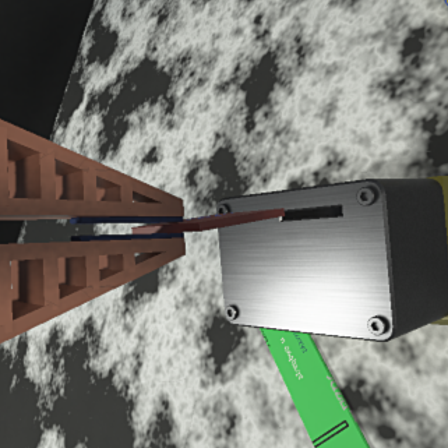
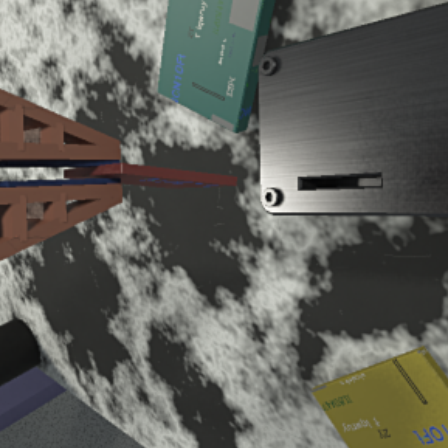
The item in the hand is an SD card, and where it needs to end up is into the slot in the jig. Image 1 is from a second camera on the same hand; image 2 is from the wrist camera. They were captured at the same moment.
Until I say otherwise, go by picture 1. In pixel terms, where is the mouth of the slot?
(309, 213)

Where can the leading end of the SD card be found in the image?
(248, 215)

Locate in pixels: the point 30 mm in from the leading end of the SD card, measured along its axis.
(169, 228)

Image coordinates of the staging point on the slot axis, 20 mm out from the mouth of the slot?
(272, 216)

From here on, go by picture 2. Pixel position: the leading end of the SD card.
(201, 183)

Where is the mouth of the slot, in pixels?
(337, 182)

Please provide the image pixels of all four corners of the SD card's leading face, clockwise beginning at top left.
(171, 180), (237, 176), (237, 185), (170, 188)

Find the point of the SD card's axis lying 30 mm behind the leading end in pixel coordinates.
(97, 171)

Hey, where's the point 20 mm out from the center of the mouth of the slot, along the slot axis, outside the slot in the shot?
(291, 180)

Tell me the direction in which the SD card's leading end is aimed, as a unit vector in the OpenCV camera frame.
[0.82, 0.09, 0.56]

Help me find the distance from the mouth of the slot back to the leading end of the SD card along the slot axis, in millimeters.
42.2 mm

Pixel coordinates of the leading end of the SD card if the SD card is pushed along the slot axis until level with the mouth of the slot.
(307, 186)

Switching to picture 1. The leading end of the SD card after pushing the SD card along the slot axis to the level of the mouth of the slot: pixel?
(333, 208)

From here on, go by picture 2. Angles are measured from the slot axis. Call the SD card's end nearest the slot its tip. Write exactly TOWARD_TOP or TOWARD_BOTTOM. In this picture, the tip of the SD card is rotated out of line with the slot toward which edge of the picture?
TOWARD_BOTTOM

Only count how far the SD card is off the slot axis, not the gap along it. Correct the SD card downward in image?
No

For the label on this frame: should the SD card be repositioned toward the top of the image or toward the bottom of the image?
Top

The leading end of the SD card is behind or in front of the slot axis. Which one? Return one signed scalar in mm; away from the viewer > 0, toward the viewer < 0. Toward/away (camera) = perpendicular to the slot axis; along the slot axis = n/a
9.7

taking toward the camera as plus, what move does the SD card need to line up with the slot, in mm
+9.7 mm

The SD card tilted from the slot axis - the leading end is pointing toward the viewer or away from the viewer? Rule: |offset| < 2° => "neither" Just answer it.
Toward

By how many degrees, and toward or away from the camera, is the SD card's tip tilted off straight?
2.8 degrees, toward the camera.

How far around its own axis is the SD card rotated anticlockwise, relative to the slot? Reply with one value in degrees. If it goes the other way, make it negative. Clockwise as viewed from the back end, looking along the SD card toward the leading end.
-0.5
